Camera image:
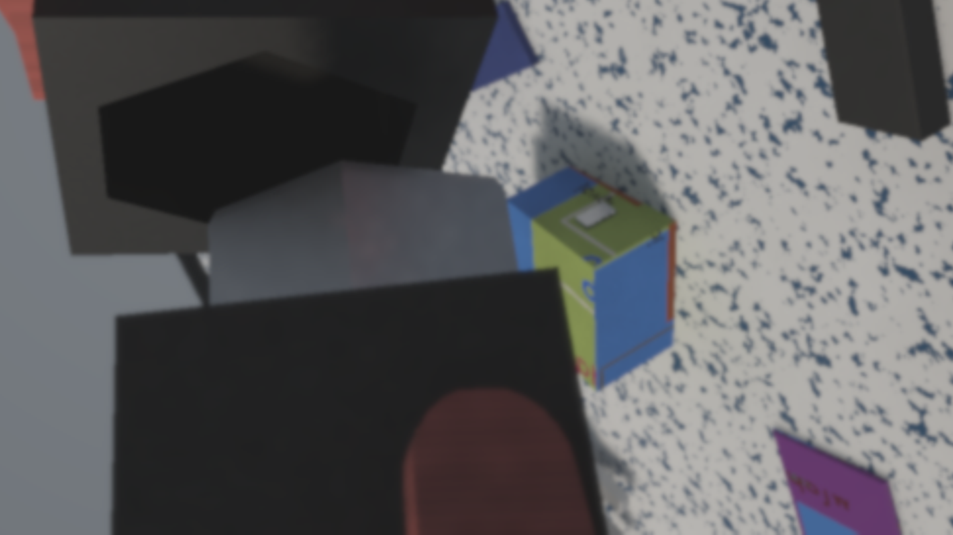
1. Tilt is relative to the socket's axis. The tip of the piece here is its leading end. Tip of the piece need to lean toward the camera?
No

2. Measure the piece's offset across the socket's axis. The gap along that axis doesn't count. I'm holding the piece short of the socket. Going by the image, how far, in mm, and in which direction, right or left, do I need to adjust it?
10 mm, left

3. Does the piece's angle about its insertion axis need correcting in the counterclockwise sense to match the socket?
No.

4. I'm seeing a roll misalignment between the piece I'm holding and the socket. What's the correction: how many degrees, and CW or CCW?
15° CW

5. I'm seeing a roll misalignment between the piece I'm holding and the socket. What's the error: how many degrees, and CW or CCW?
15° CCW
